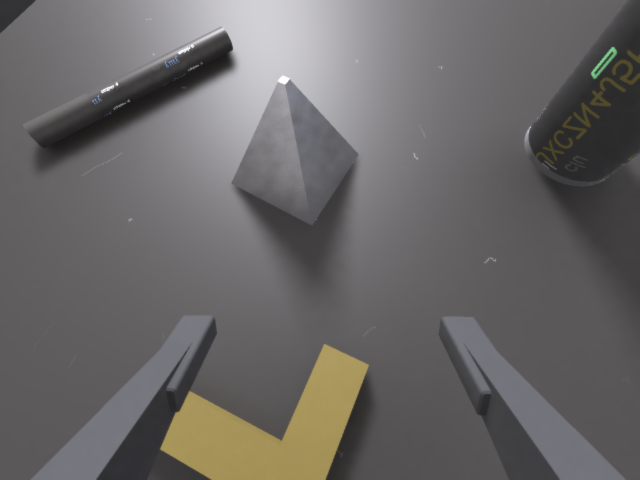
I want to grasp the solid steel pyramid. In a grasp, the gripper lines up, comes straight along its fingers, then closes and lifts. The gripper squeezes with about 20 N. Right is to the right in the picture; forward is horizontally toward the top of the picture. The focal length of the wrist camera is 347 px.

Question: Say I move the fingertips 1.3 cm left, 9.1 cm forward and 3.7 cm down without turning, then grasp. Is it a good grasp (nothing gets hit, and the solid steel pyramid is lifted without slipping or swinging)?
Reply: No

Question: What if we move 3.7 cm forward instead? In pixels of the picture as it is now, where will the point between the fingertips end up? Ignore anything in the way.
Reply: [326, 224]

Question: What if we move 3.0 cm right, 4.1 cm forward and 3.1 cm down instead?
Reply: [391, 247]

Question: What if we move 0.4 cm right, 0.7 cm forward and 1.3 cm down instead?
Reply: [337, 311]
